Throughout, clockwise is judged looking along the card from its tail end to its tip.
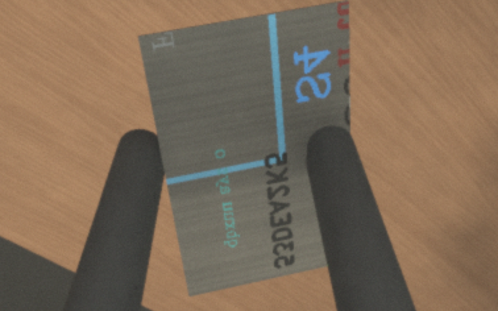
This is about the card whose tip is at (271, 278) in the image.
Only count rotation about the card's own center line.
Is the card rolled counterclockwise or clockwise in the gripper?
Counterclockwise
